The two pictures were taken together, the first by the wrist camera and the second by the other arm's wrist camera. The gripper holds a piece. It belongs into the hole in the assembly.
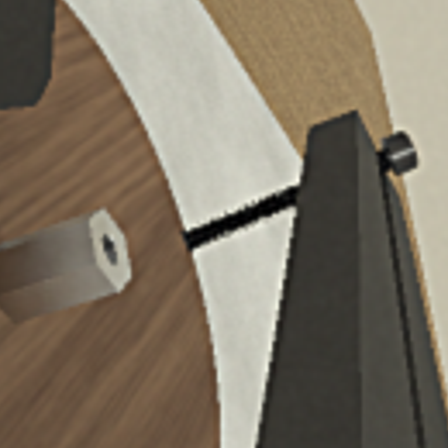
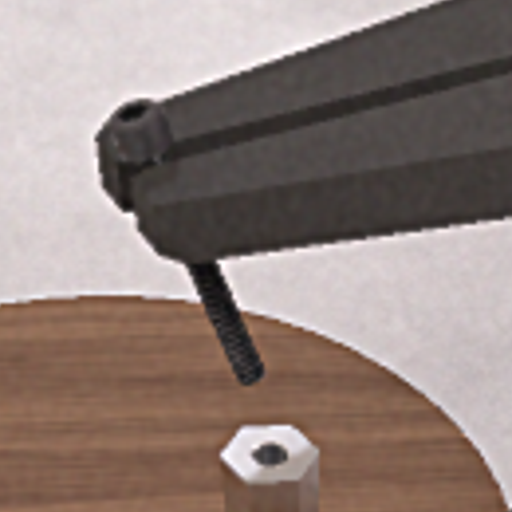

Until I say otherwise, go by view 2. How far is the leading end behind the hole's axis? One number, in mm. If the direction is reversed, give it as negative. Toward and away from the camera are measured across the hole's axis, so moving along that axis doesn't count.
2.0
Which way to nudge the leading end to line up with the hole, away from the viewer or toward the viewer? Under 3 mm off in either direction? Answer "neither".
neither
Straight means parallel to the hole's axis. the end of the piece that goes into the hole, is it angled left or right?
right
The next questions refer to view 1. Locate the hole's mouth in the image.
(111, 249)
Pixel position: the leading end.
(184, 242)
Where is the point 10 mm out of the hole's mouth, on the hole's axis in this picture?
(192, 222)
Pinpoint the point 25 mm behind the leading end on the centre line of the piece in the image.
(392, 156)
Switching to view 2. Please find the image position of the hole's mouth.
(270, 453)
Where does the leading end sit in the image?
(252, 376)
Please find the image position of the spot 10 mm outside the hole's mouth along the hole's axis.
(266, 370)
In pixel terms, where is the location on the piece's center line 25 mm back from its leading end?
(145, 139)
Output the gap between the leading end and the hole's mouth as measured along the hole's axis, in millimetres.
7.9 mm
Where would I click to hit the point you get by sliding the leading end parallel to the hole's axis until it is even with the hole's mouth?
(255, 441)
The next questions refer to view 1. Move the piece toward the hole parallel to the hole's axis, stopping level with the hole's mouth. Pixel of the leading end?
(121, 262)
